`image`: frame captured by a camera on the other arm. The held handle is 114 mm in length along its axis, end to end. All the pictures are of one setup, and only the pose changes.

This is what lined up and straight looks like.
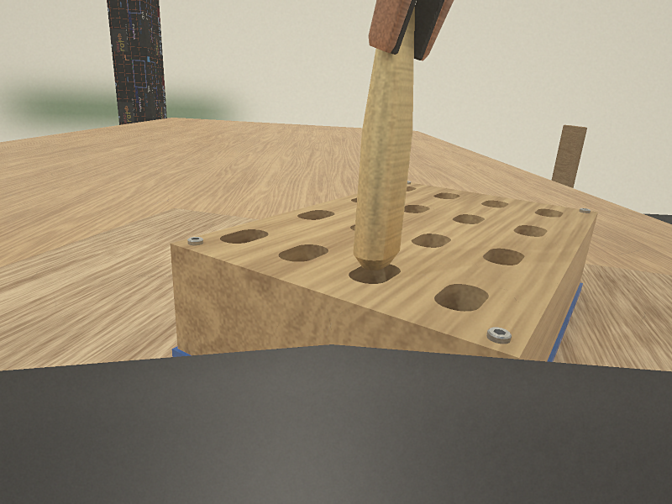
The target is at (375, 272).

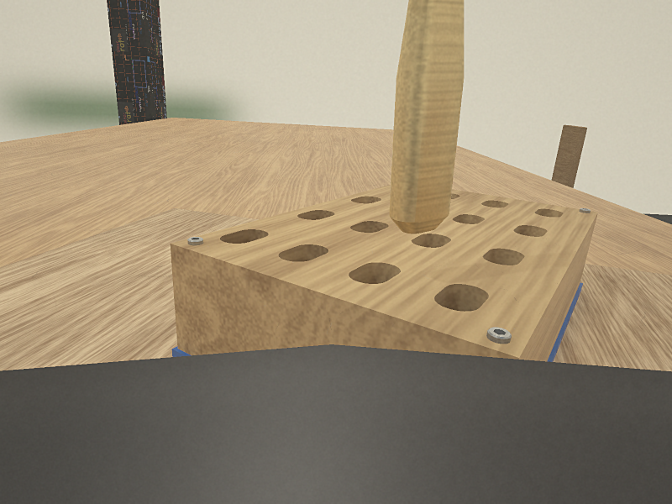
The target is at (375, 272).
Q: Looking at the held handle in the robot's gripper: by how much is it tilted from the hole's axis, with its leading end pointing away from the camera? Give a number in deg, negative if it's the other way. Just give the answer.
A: 5
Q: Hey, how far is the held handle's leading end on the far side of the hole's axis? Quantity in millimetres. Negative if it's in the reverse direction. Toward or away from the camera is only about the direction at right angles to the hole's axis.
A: -5
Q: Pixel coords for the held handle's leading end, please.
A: (418, 228)
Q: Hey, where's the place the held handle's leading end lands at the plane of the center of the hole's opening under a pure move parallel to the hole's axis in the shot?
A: (411, 282)

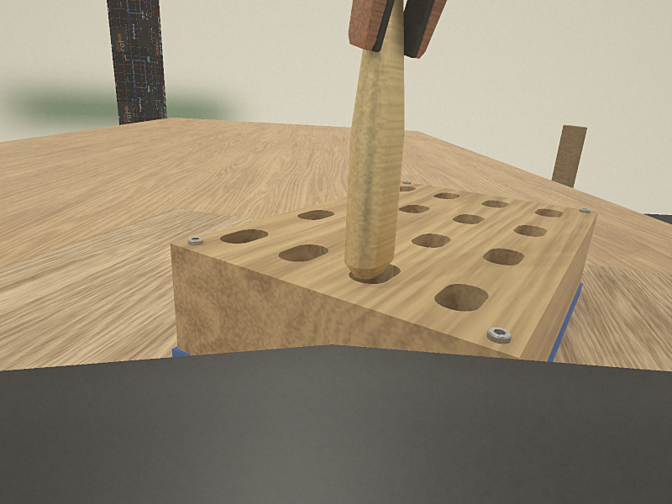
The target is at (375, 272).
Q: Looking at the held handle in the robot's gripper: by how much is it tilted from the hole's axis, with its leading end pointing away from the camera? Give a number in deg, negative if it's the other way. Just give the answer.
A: -1
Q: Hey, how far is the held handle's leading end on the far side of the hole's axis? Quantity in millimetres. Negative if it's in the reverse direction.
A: -7
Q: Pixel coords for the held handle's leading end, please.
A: (368, 273)
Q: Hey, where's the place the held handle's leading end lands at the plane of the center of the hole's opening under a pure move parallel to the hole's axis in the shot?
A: (368, 280)

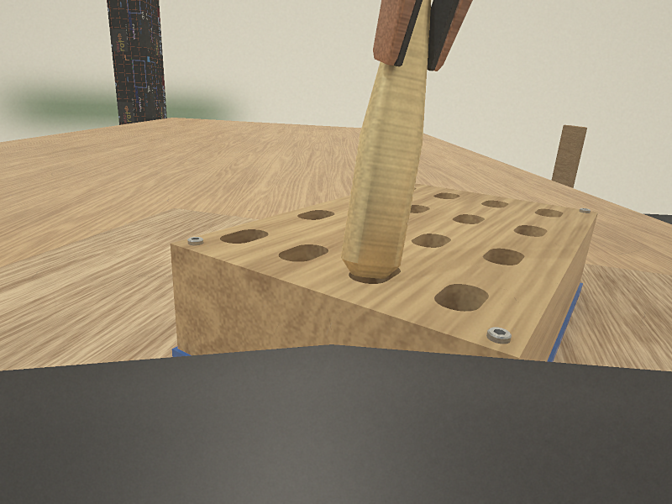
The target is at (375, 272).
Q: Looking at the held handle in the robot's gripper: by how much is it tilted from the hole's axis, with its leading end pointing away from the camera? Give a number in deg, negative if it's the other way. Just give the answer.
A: -9
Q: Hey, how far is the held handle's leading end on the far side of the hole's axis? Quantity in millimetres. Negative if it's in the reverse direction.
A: -5
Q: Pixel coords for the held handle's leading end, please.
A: (368, 275)
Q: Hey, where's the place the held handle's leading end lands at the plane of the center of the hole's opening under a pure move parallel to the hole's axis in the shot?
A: (368, 278)

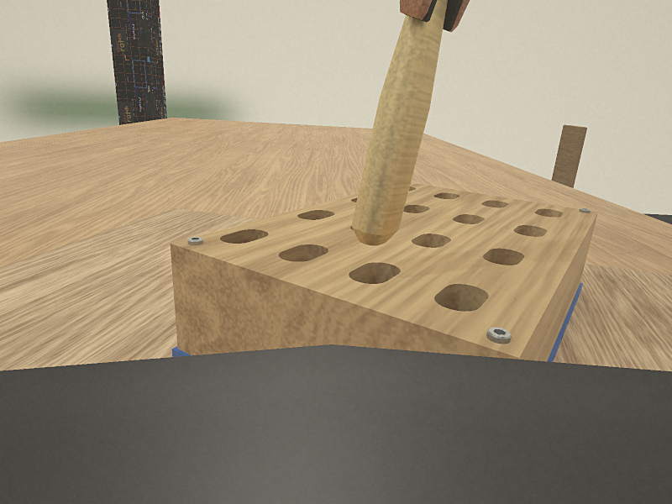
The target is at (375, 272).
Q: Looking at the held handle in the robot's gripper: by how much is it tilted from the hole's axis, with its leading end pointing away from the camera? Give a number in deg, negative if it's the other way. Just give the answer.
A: -1
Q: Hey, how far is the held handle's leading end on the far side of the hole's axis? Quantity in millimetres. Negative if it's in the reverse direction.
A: -2
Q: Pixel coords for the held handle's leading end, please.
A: (372, 240)
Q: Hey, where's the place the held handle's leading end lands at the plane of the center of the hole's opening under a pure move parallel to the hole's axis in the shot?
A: (369, 273)

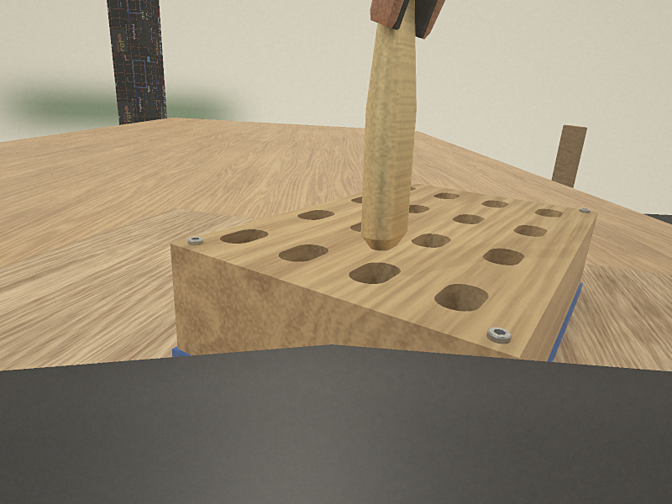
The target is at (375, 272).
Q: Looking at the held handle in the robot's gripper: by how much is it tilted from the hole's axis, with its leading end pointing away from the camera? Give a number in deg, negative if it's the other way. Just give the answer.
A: 0
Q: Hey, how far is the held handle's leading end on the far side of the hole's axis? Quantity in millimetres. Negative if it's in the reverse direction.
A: 2
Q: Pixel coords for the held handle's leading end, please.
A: (383, 245)
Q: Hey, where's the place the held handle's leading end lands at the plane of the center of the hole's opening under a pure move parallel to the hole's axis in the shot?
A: (381, 271)

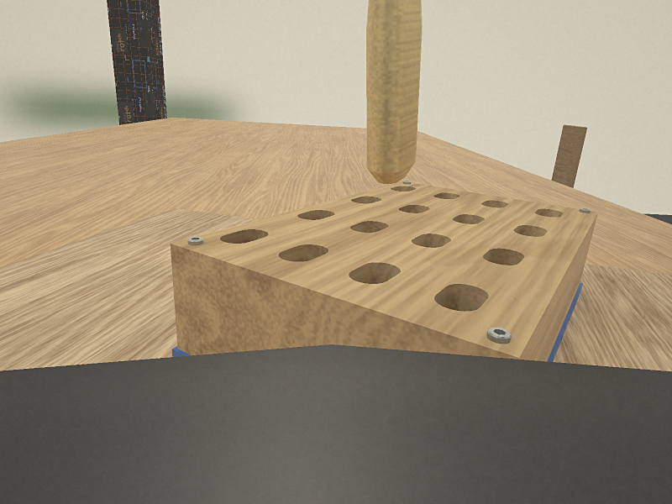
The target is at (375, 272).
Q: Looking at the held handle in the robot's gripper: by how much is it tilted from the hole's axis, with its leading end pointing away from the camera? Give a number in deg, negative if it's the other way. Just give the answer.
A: 10
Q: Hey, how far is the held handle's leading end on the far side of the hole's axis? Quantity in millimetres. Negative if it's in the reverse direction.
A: 4
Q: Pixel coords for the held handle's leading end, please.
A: (391, 178)
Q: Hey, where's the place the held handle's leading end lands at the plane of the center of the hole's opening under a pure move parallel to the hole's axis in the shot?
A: (382, 268)

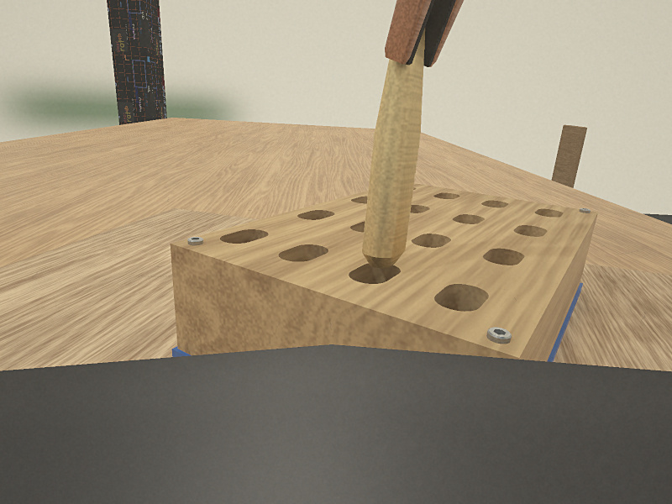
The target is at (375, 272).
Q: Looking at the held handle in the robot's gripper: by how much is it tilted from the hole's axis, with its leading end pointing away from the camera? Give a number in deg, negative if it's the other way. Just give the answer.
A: -3
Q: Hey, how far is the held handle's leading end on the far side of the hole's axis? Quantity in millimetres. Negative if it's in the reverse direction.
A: 5
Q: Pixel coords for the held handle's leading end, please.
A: (382, 263)
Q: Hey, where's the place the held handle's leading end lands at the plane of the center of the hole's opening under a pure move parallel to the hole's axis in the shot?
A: (381, 267)
